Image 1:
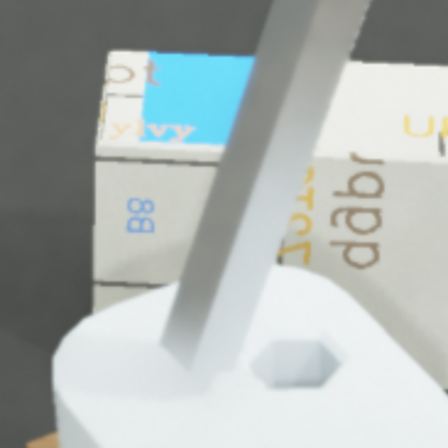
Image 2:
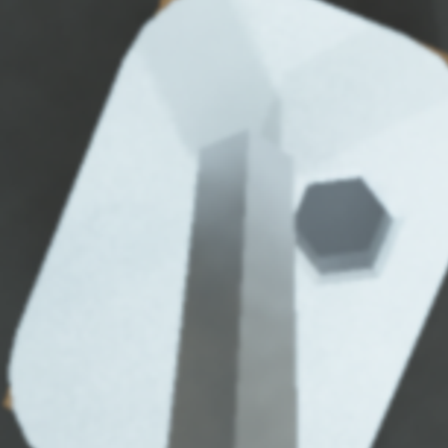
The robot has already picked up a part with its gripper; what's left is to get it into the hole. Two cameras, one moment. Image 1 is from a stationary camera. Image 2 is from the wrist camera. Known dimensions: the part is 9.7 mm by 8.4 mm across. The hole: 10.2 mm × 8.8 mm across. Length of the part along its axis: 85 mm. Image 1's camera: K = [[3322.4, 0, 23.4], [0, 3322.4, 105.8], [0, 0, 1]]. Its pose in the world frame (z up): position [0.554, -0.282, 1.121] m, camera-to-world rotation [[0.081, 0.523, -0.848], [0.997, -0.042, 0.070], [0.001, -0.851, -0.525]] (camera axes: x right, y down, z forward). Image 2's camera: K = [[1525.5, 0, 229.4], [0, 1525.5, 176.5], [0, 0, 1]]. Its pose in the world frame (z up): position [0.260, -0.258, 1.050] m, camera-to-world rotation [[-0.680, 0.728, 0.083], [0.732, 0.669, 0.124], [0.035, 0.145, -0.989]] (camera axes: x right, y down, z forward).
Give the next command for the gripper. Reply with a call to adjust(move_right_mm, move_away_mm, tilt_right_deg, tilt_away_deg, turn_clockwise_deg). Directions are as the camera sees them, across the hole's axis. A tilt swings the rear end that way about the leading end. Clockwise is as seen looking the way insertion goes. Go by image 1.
adjust(9.9, 3.0, -15, 12, 16)
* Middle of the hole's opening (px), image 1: (294, 358)
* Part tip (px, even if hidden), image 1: (200, 345)
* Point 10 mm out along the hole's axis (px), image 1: (291, 284)
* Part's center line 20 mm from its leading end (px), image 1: (244, 221)
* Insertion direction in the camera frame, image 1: [0.08, 0.83, 0.56]
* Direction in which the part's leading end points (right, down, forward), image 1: [-0.18, 0.68, 0.71]
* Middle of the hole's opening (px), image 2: (340, 227)
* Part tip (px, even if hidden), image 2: (244, 174)
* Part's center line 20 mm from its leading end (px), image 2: (238, 286)
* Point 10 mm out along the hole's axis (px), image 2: (343, 243)
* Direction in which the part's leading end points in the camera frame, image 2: [0.03, -0.44, 0.90]
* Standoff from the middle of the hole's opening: 4.9 mm
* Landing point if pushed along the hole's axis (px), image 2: (246, 168)
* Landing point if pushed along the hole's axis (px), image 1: (203, 381)

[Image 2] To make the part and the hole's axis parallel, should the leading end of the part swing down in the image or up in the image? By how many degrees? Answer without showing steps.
20° down

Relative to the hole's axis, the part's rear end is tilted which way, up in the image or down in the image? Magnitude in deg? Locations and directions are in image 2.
20° down
